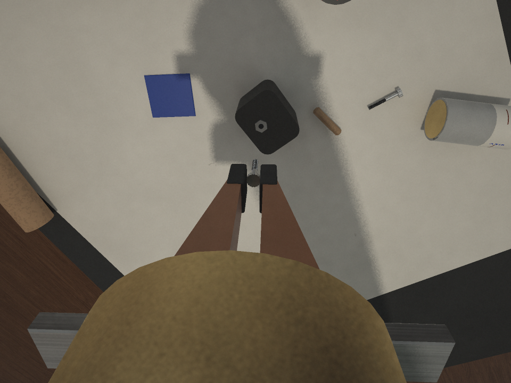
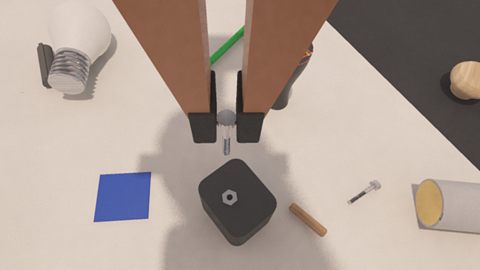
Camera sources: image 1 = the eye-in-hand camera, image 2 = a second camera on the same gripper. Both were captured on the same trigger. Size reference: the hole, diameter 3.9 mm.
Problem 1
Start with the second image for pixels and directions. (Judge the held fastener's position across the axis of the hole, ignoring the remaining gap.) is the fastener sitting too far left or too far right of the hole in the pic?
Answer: too far left

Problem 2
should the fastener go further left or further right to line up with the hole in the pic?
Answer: further right

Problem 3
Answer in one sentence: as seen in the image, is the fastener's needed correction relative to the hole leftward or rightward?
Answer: Its needed correction is rightward.

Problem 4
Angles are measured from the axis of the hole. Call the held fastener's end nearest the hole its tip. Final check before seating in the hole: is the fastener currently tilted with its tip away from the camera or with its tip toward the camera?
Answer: It is tilted with its tip 4° toward the camera.

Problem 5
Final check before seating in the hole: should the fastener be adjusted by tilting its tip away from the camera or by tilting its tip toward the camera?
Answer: It should be adjusted by tilting its tip 4° away from the camera.

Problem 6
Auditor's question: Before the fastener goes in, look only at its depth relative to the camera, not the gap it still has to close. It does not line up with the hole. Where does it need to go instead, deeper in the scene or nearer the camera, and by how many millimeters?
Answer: Nearer the camera, 1 mm
